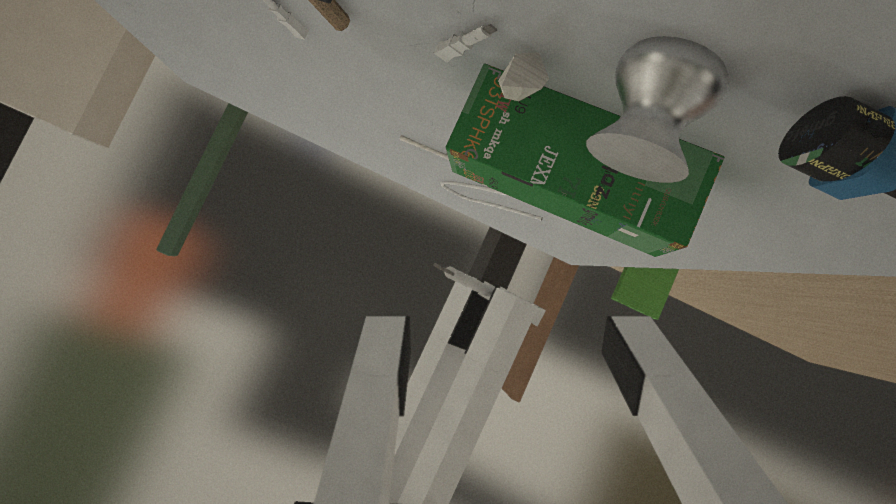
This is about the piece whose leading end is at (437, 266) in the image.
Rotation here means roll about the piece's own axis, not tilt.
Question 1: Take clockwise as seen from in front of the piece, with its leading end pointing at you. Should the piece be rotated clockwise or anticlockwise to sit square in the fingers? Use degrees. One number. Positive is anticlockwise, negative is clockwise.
5

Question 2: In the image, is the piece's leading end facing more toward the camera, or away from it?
Toward
